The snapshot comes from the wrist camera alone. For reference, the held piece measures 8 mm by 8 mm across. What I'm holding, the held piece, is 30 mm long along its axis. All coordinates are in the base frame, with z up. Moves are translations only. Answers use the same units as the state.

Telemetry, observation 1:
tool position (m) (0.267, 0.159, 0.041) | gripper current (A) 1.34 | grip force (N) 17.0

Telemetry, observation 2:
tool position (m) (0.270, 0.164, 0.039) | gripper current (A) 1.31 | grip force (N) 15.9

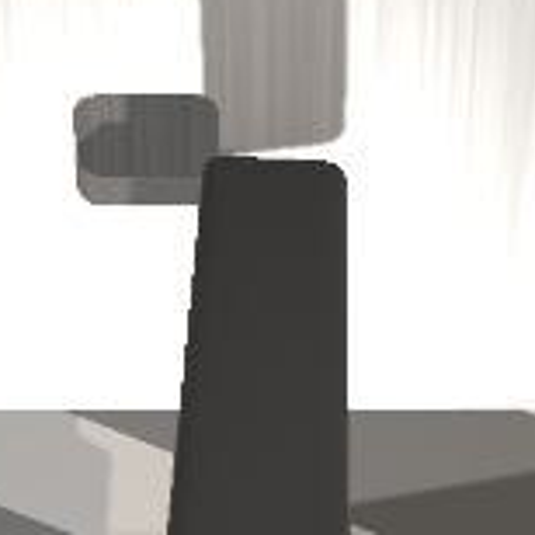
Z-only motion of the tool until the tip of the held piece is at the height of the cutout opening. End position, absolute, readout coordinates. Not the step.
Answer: (0.270, 0.164, 0.036)
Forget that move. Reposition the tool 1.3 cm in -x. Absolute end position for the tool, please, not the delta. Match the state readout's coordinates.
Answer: (0.257, 0.164, 0.039)
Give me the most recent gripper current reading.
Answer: 1.31 A
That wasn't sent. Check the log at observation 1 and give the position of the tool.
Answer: (0.267, 0.159, 0.041)
